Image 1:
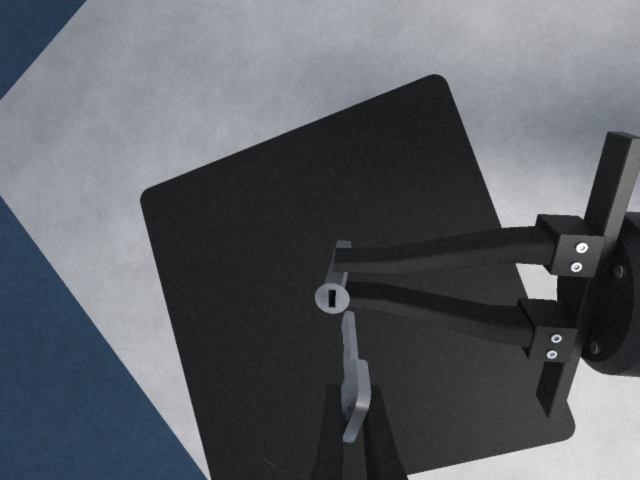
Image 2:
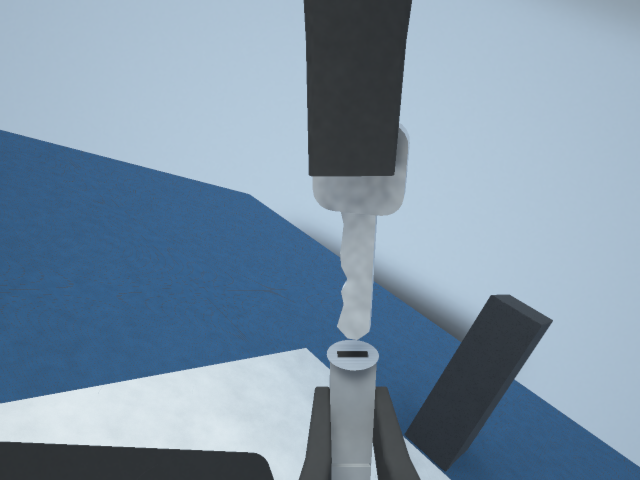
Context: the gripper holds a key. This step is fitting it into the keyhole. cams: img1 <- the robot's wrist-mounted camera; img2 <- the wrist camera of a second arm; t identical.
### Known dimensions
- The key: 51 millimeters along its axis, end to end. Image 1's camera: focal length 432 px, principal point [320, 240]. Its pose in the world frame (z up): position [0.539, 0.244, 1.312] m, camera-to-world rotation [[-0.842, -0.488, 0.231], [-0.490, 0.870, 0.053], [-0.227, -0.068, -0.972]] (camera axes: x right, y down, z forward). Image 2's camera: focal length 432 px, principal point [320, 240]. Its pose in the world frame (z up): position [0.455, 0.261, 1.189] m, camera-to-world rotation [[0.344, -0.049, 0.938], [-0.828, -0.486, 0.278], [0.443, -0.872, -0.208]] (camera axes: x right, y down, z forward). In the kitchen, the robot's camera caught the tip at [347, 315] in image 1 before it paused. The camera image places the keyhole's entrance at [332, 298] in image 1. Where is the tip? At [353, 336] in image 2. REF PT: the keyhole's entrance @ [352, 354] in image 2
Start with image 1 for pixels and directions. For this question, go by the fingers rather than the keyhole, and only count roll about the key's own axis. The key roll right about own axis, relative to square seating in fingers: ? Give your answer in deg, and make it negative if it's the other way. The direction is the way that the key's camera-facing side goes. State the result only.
15

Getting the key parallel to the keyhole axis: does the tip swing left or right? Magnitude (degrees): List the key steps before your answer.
Tip at [347, 315]
50 mm back along its center line: [354, 420]
If it were straight, that would be at [329, 417]
The difference has a component of 25.3 px right
At about 3.77 px/mm, that's 25.3 / 3.77 = 6.7 mm
Its back end leans asin(6.7 / 50) = 8° that way, so its tip points left
Answer: 8° right

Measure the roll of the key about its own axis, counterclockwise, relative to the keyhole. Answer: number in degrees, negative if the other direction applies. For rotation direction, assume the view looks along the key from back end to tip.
-15

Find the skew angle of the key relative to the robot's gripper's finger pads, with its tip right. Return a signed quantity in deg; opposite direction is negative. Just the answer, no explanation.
0
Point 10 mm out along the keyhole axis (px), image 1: [328, 312]
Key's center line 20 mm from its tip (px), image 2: [356, 264]
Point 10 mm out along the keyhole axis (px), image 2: [353, 321]
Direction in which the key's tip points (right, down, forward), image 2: [0.01, 0.89, 0.46]
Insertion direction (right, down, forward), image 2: [0.00, 0.94, 0.34]
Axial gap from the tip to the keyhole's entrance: 10.0 mm
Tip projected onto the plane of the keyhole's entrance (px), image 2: [352, 370]
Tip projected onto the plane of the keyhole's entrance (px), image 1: [349, 301]

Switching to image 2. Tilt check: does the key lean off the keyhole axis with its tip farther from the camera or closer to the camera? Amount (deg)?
8° farther

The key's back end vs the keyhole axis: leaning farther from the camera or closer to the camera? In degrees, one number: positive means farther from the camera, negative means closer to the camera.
-8
